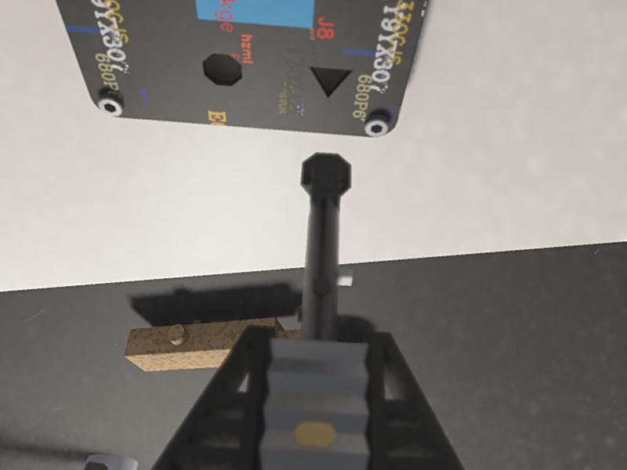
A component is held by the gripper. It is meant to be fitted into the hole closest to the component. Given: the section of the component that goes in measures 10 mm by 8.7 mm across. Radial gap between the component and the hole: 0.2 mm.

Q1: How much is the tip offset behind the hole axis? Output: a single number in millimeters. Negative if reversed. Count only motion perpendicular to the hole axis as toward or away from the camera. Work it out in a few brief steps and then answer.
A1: Tip at [326, 157], hole at [330, 78]
Gap along the axis ≈ 27.7 mm
Pushed straight in, it lands at [330, 72]
Its miss has a component of 6.7 px toward the viewer
Scale that way ≈ 3.39 px/mm
Offset = 6.7 / 3.39 = 2.0 mm
Answer: -2.0
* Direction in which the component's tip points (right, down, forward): [0.05, -0.82, 0.57]
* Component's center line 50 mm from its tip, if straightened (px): [315, 391]
